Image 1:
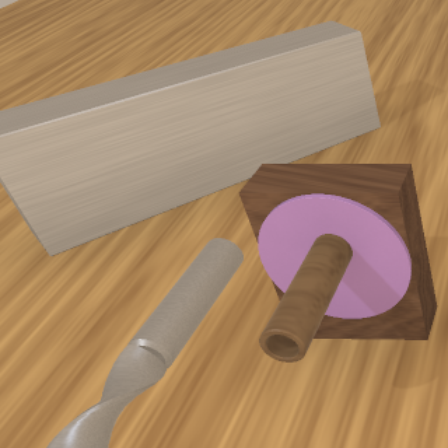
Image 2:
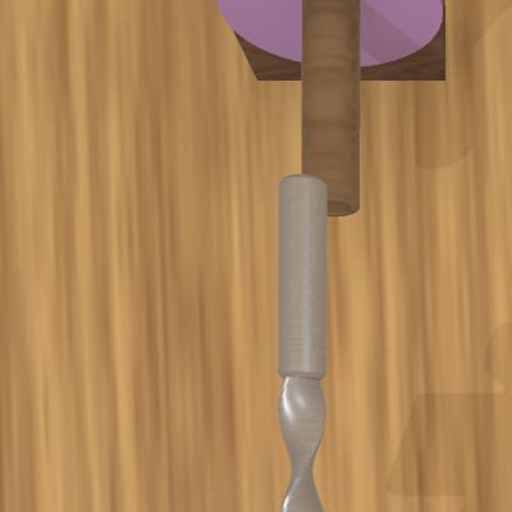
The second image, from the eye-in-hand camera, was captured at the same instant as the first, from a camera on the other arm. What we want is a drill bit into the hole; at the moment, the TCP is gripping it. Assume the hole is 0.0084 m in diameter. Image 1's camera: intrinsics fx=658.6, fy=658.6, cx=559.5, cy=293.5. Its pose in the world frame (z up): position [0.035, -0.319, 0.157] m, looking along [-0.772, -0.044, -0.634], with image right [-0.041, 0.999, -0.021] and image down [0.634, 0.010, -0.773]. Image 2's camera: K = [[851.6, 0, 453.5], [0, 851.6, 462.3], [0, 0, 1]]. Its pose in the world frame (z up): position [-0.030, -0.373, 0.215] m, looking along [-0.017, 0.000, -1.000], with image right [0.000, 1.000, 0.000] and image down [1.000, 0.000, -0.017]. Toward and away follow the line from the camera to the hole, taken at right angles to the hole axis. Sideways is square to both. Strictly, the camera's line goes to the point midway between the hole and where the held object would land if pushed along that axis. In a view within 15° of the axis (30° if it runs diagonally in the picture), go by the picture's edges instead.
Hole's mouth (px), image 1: (282, 347)
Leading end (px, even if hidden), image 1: (226, 250)
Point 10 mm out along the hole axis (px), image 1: (267, 375)
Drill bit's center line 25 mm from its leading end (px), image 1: (169, 328)
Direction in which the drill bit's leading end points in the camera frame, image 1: [0.04, -0.63, 0.77]
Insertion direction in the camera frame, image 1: [0.04, -0.63, 0.77]
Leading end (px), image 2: (302, 180)
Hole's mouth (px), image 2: (330, 208)
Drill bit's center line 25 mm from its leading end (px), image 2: (302, 331)
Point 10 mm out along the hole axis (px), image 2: (330, 256)
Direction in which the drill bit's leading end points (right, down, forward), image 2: [0.00, -1.00, 0.02]
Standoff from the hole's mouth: 0.0066 m
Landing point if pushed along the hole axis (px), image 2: (303, 140)
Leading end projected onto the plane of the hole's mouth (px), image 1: (239, 233)

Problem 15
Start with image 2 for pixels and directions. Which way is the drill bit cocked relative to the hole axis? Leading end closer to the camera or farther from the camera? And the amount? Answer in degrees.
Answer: 0 degrees

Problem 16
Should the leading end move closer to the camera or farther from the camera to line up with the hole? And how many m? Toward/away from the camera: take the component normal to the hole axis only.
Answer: 0.0351 m farther
